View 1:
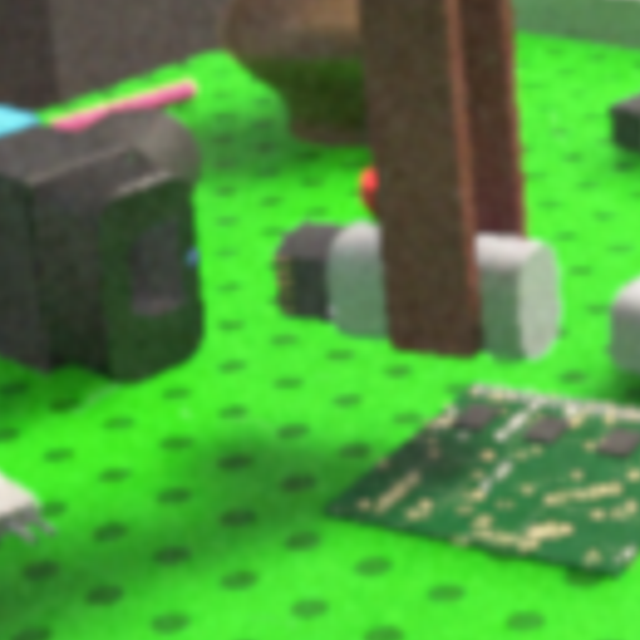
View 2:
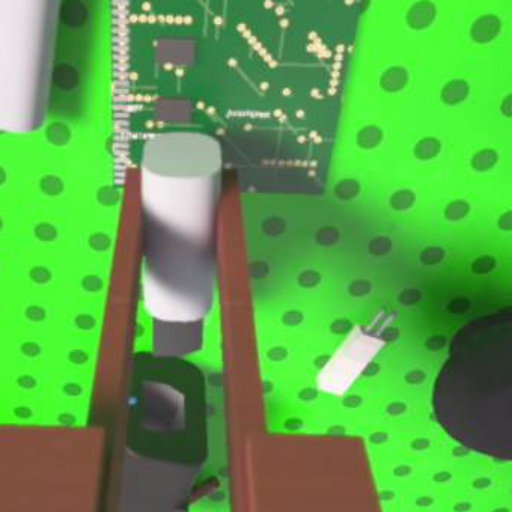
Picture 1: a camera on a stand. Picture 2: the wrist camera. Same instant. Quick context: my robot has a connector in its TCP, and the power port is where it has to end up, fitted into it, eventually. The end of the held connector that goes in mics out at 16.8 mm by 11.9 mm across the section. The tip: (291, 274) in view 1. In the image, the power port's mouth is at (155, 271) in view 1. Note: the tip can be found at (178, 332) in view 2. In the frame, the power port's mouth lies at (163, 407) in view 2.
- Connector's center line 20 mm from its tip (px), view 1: (387, 284)
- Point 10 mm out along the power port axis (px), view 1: (190, 282)
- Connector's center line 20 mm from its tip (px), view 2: (179, 268)
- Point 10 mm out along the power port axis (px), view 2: (173, 383)
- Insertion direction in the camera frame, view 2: [-0.26, 0.79, 0.56]
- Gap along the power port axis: 3.27 cm
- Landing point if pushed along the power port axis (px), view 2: (144, 417)
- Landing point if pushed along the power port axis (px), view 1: (174, 239)
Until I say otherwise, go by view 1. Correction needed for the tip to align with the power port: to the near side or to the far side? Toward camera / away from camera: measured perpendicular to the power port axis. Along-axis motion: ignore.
Near side
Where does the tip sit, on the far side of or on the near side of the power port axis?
Far side
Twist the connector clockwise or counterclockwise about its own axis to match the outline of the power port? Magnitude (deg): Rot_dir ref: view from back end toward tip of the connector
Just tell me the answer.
1° counterclockwise
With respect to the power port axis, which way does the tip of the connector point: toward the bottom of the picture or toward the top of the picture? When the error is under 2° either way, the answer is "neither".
Down
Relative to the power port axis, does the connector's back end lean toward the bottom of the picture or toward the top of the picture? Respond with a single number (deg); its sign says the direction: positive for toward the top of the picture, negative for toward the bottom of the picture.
+9
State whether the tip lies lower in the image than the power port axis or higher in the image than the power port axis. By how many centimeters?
0.69 cm higher
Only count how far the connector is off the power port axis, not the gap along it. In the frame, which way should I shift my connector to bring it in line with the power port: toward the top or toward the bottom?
bottom
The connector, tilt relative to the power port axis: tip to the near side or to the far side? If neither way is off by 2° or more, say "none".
Near side
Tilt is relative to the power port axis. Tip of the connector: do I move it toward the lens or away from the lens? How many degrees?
Away from the lens, 13°
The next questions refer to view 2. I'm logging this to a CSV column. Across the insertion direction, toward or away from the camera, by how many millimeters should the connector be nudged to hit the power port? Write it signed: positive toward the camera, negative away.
-6.1
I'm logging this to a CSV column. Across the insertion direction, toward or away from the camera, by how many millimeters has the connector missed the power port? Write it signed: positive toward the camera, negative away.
6.1
